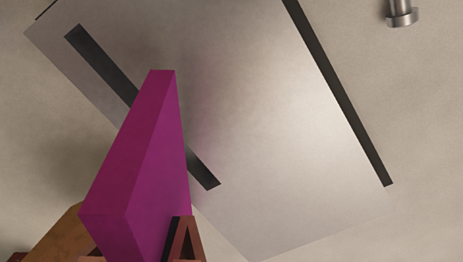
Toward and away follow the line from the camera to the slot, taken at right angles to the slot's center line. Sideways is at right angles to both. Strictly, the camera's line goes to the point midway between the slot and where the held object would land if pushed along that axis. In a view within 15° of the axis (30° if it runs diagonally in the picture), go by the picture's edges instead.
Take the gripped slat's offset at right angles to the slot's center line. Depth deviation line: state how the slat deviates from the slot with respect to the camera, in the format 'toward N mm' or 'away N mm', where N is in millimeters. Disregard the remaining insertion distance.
away 6.4 mm
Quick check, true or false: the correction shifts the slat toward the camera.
True
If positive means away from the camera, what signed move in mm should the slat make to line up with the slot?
-6.4 mm
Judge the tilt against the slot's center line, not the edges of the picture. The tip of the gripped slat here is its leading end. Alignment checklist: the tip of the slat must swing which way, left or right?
right
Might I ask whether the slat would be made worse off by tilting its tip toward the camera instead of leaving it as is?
Yes
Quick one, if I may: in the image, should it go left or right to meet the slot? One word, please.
left
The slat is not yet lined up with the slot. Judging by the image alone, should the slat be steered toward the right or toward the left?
Toward the left
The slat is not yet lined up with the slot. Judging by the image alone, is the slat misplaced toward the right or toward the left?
Toward the right
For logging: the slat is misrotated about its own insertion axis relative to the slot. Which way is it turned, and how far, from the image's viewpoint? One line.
clockwise 35.5 degrees
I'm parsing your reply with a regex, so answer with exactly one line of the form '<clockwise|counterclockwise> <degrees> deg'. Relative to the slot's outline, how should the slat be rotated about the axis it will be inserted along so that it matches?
counterclockwise 35.5 deg
